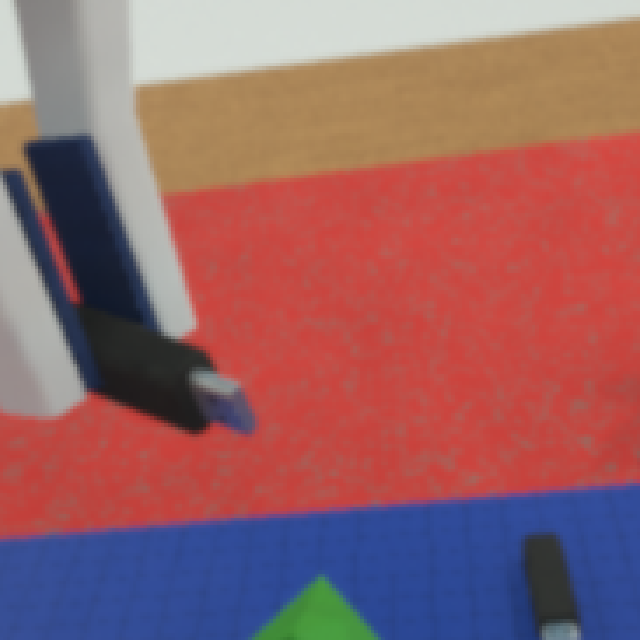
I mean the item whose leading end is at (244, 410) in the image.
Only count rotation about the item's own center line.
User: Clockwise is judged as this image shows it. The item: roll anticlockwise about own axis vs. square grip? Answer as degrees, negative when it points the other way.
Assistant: +17

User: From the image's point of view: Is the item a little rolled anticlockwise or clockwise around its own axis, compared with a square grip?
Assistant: Anticlockwise

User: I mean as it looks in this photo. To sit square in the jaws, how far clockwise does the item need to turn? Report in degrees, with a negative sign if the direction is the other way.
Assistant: +17

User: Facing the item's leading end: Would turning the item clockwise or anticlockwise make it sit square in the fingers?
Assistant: Clockwise
